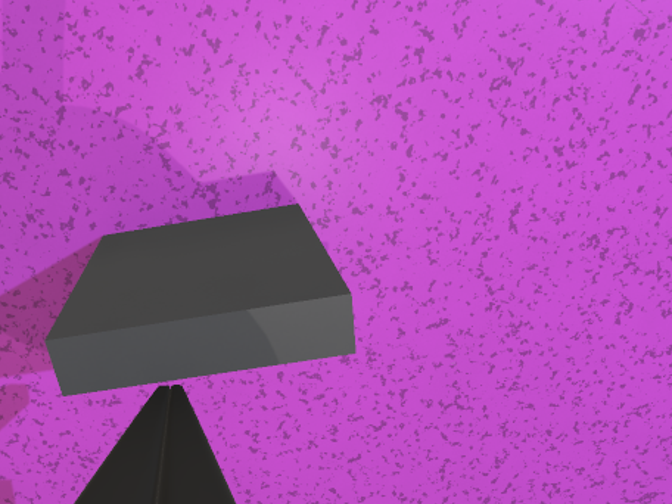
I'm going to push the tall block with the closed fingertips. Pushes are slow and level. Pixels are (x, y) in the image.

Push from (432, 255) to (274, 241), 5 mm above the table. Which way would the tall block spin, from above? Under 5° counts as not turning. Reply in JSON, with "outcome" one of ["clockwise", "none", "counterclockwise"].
{"outcome": "none"}
